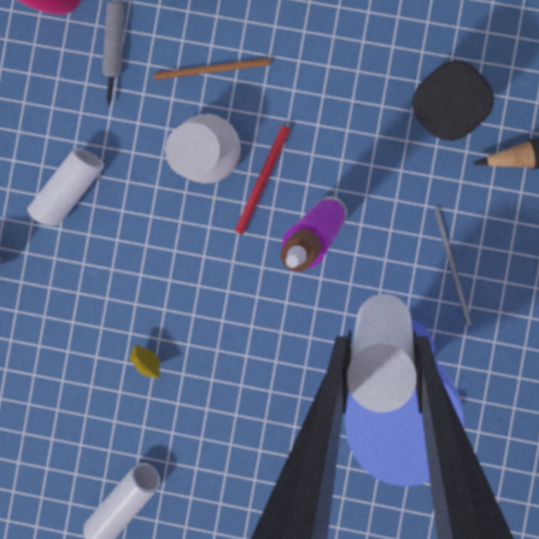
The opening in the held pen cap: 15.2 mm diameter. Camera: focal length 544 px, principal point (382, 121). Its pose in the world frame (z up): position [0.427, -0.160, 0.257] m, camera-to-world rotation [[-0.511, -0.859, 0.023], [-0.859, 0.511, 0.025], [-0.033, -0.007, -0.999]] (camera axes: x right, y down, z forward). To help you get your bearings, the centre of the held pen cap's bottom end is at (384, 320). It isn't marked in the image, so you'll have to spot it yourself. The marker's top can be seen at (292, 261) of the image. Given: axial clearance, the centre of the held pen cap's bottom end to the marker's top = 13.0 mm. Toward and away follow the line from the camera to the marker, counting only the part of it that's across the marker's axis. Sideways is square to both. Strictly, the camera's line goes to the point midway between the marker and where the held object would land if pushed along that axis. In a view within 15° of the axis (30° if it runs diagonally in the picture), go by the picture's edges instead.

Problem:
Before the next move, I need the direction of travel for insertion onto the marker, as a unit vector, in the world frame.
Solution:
[0.00, 0.00, -1.00]
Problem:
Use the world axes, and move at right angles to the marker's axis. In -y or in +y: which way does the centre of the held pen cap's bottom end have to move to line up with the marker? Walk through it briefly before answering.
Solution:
Move right ≈ -37.6 mm, along [-0.79, -0.62, 0.00]
Move away from the camera ≈ -3.0 mm, along [-0.62, 0.79, 0.00]
y: -37.6 × -0.62 + -3.0 × 0.79 = 20.9 mm
Answer: +y
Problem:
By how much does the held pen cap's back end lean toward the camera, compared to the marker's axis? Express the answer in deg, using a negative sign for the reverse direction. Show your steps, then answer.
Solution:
If it were straight, the held pen cap would be seen about 20° from end-on
It's seen about 21° from end-on
Its back end leans 21 - 20 = 1° away from the camera, so its leading end points toward the camera
Answer: -1
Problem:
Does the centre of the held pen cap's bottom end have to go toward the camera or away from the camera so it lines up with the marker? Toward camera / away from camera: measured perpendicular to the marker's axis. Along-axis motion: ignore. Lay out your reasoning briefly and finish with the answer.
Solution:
Leading end at (384, 320), marker at (292, 261)
Gap along the axis ≈ 13.0 mm
Pushed straight on, it lands at (385, 307)
Its miss has a component of 8.2 px away from the camera
Scale that way ≈ 2.74 px/mm
Offset = 8.2 / 2.74 = 3.0 mm
Answer: toward
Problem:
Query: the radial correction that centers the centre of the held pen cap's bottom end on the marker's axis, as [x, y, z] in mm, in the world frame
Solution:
[31.4, 20.8, 0.0]
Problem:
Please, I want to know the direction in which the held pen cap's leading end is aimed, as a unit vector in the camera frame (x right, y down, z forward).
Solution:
[0.02, -0.01, 1.00]
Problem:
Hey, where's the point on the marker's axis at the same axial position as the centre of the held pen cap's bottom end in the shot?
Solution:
(284, 271)
